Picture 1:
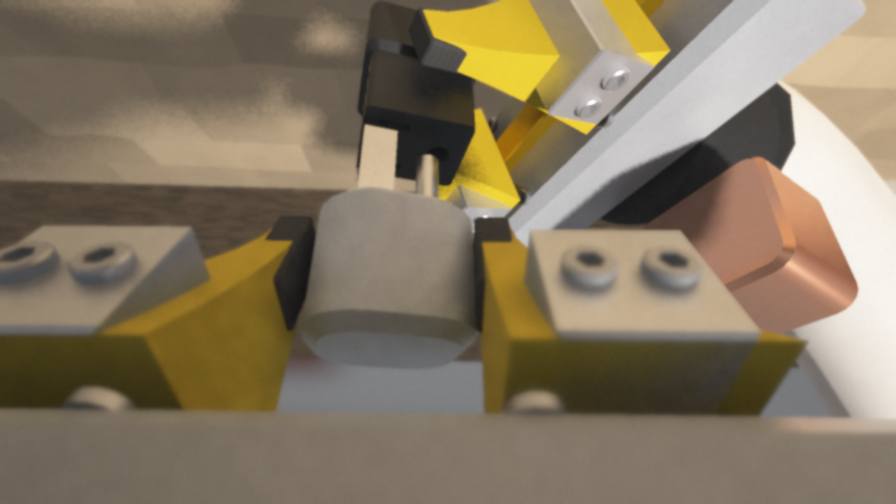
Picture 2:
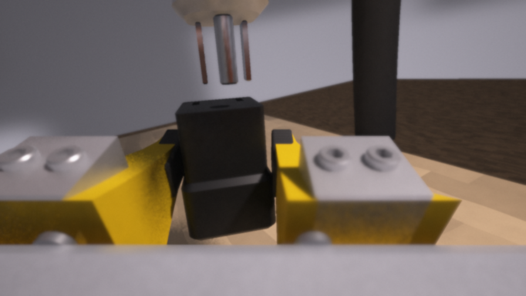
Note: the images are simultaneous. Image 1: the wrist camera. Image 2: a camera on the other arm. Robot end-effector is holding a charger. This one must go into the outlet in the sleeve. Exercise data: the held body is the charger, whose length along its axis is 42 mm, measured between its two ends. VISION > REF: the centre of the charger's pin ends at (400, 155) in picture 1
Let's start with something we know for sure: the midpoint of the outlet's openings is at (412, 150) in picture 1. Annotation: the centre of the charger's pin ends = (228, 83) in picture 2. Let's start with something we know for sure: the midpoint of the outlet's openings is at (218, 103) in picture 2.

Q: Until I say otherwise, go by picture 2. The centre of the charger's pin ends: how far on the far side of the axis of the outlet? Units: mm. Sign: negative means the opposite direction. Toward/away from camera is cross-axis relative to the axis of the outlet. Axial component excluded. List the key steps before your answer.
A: Picture 2: tip at (228, 83), outlet at (218, 103)
Picture 1: tip at (400, 155), outlet at (412, 150)
Let g be the gap along the axis, d the offset away from picture 2's camera, and s the offset to the right in picture 2
s ≈ 3.2 mm
In picture 2 it looks 5.6 mm out along the axis: 0.99 g + 0.13 d = 5.6
In picture 1 it looks -2.6 mm across the axis (right is positive): -0.97 d + 0.23 s = -2.6
Solving: g = 5.2 mm, d = 3.4 mm
Answer: 3.4
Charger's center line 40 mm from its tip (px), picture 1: (389, 338)
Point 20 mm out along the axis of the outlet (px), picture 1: (409, 224)
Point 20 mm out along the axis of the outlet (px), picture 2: (209, 24)
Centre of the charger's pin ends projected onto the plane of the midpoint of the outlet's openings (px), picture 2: (229, 101)
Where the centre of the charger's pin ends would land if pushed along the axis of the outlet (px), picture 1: (401, 137)
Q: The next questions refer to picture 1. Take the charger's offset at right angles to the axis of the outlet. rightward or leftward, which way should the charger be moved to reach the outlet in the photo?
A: rightward
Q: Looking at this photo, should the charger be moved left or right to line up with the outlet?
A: It should be moved right.
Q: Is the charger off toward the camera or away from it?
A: toward
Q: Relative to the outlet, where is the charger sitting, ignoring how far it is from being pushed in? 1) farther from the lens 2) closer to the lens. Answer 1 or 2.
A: 2
